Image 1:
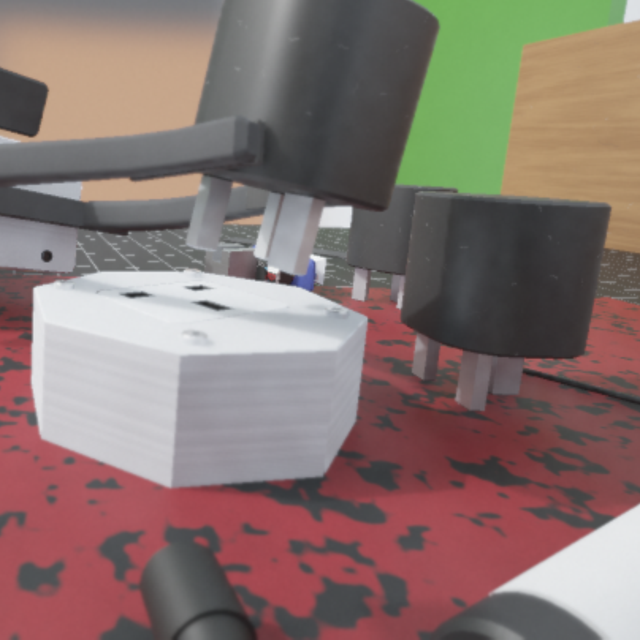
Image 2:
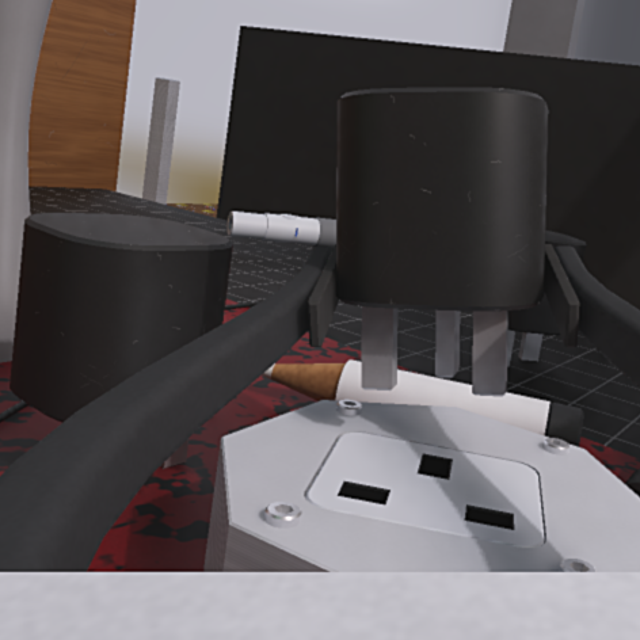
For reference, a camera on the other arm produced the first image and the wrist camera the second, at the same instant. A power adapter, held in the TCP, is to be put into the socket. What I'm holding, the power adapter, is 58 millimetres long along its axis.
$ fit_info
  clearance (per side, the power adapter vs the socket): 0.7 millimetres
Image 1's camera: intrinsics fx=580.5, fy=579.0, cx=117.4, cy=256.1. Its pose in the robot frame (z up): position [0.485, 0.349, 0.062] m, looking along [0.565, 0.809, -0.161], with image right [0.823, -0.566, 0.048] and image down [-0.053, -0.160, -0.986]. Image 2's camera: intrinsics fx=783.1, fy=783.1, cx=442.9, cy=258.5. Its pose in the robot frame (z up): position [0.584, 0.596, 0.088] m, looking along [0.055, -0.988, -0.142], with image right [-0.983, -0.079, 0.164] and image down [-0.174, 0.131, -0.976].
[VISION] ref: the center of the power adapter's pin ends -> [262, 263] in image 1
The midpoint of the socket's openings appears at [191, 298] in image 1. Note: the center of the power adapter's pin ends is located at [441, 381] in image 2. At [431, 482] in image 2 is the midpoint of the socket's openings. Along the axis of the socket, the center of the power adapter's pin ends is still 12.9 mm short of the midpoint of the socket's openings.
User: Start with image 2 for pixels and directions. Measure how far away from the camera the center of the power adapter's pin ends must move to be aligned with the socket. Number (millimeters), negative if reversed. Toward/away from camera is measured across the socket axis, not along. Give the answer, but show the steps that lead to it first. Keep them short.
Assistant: Image 2: bottom at [441, 381], socket at [431, 482]
Image 1: bottom at [262, 263], socket at [191, 298]
Let g be the gap along the axis, d the offset away from image 2's camera, and s the offset to the right in image 2
s ≈ -1.5 mm
In image 2 it looks 20.2 mm out along the axis: 0.91 g + 0.41 d = 20.2
In image 1 it looks 15.5 mm across the axis (right is positive): 0.7 d - 0.72 s = 15.5
Solving: g = 12.9 mm, d = 20.6 mm
=> -20.6

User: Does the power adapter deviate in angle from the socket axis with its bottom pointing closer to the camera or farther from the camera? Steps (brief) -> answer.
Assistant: If it were straight, the power adapter would be seen about 73° from end-on
It's seen about 78° from end-on
Its back end leans 78 - 73 = 5° farther from the camera, so its bottom points closer to the camera
=> closer

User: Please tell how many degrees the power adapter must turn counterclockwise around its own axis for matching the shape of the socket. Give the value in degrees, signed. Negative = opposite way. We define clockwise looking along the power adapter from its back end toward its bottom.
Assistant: 5
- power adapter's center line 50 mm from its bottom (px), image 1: [318, 45]
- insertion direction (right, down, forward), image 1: [-0.05, 0.99, 0.16]
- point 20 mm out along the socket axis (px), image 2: [449, 378]
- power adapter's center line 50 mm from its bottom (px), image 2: [445, 139]
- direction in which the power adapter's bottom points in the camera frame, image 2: [-0.01, 1.00, 0.06]
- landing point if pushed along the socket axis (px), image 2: [431, 439]
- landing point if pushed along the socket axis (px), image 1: [257, 317]
